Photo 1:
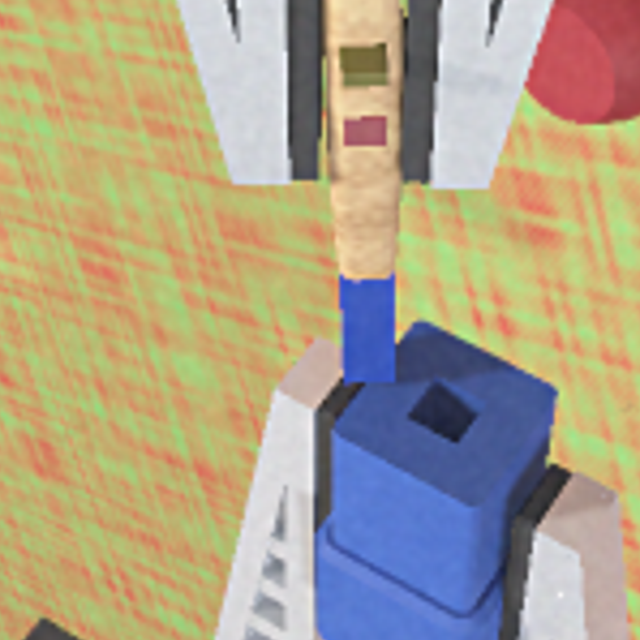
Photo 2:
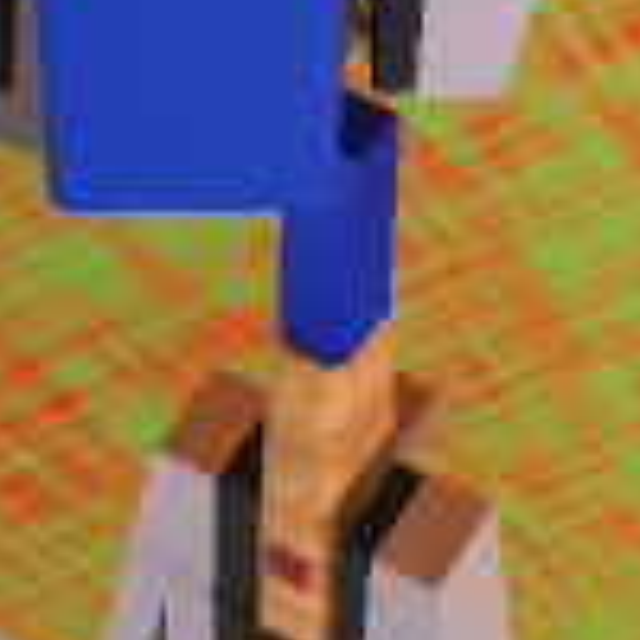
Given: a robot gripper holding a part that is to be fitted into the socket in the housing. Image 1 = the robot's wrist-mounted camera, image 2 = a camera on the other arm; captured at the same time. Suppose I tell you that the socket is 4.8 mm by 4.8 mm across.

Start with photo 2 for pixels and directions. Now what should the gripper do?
Tilt the part's tail end 2° farther from the camera, pivoting on its tip. Roll it 34° clockwise, as seen from its tail end. Move the part 7.3 mm left. Then slide it straight in.
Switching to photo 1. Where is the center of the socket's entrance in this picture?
(446, 410)
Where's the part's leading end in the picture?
(368, 362)
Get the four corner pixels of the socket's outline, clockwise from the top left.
(436, 376), (487, 402), (457, 444), (405, 417)
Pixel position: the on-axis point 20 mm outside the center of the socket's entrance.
(458, 252)
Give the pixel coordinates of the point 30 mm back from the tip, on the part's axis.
(363, 118)
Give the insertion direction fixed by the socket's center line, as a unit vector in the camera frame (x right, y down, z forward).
[0.00, 0.67, 0.74]
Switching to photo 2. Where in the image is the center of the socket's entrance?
(191, 100)
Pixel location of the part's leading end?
(342, 121)
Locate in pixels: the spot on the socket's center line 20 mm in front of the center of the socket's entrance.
(191, 346)
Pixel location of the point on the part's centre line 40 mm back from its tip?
(322, 589)
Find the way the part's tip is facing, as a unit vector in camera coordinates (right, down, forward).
[-0.01, -0.69, -0.72]
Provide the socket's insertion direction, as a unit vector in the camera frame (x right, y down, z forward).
[0.00, -0.66, -0.75]
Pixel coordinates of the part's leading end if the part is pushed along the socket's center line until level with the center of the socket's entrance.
(343, 104)
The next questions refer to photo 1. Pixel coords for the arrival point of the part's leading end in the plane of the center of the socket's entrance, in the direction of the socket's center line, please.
(368, 371)
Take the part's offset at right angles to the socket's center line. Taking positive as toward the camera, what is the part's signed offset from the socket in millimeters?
-3.3 mm
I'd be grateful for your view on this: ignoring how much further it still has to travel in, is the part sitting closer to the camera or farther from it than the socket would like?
farther
